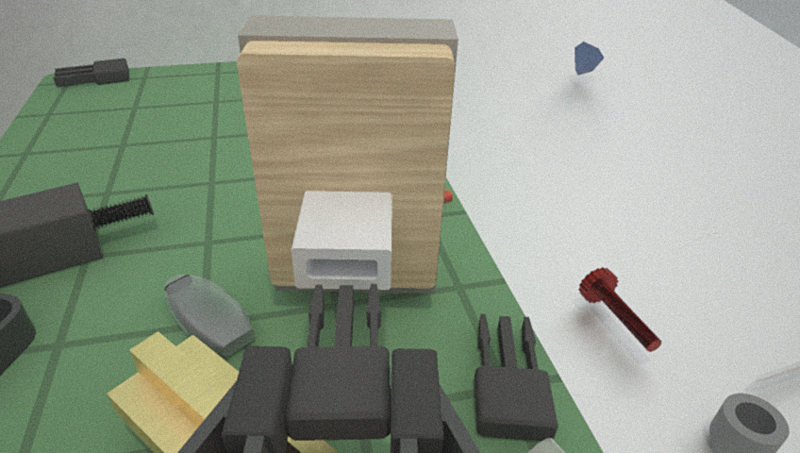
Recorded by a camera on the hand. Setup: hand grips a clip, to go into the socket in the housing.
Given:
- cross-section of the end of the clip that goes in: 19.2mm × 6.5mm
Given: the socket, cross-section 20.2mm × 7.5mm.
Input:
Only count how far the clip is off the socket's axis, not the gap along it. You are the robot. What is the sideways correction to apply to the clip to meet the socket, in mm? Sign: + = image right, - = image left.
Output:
-2.0 mm
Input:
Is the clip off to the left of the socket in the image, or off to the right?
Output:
It's off to the right.
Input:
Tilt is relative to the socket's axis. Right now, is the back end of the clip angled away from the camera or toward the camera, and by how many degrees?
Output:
Toward the camera, 2 degrees
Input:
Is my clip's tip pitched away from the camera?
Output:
Yes.
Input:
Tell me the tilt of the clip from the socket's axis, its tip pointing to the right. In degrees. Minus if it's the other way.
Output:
-1
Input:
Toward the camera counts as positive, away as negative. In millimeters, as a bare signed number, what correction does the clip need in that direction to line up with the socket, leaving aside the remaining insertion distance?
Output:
4.7
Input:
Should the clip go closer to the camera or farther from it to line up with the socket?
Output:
Closer
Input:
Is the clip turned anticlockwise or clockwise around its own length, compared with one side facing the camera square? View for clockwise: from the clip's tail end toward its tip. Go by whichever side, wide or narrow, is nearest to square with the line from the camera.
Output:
Anticlockwise
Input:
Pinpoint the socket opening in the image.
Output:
x=342, y=269
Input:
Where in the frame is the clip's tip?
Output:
x=346, y=292
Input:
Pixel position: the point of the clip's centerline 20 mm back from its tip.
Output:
x=343, y=345
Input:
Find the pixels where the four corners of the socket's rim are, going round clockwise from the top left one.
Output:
x=305, y=258, x=377, y=260, x=377, y=279, x=307, y=278
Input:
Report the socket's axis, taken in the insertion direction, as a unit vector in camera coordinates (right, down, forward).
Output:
[0.01, -0.61, 0.79]
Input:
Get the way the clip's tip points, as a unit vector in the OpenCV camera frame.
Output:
[-0.02, -0.58, 0.81]
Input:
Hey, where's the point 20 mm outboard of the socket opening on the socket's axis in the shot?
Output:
x=336, y=321
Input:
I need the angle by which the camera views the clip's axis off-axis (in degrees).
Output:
42
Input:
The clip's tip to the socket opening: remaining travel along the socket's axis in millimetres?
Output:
4.3 mm
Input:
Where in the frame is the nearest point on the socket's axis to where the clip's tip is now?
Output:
x=341, y=279
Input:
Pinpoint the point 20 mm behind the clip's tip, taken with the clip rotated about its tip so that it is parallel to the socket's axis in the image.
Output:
x=341, y=347
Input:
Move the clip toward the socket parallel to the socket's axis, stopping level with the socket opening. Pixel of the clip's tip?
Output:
x=347, y=282
